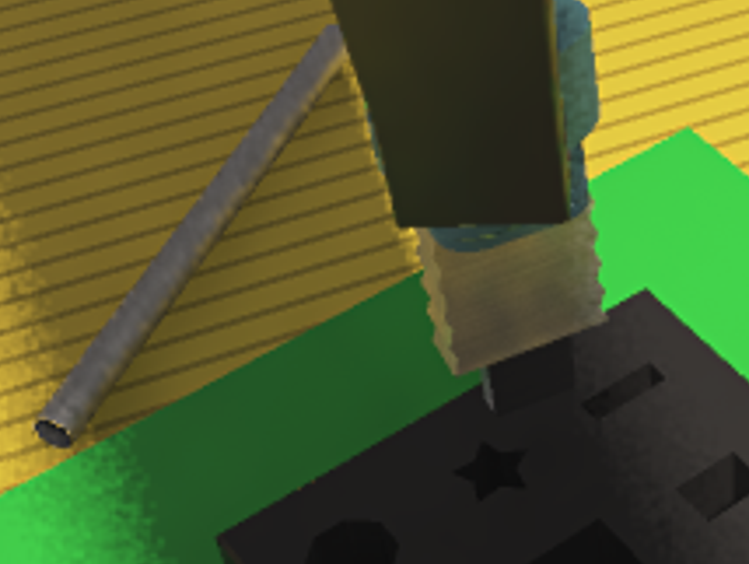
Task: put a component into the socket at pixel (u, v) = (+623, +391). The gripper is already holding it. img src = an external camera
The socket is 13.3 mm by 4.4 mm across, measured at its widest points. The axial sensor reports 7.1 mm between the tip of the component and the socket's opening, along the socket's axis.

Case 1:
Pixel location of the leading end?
[531, 394]
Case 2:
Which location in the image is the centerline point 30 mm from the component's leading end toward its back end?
[506, 237]
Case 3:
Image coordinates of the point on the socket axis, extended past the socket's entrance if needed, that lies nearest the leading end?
[620, 360]
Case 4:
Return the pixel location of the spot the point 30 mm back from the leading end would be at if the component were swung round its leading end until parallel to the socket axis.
[512, 250]
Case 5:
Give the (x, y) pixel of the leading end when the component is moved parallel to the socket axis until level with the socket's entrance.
[535, 425]
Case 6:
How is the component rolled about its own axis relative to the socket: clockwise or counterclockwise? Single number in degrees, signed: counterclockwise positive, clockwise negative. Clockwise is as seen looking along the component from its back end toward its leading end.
-11
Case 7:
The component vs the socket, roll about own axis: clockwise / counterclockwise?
clockwise
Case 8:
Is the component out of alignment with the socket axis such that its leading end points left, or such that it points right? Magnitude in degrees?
right, 1°
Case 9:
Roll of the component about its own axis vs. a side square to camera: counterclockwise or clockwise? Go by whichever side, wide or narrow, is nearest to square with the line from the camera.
counterclockwise
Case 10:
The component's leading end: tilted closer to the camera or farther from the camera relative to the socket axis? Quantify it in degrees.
closer, 5°
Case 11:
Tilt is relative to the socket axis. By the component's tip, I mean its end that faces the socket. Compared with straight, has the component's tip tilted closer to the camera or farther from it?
Closer to the camera.
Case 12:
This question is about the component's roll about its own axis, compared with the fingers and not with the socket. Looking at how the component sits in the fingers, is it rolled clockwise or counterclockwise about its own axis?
counterclockwise
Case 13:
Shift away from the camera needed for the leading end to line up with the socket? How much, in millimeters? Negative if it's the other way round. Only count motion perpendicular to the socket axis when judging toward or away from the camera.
5
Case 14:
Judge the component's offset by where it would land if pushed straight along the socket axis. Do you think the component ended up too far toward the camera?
Yes
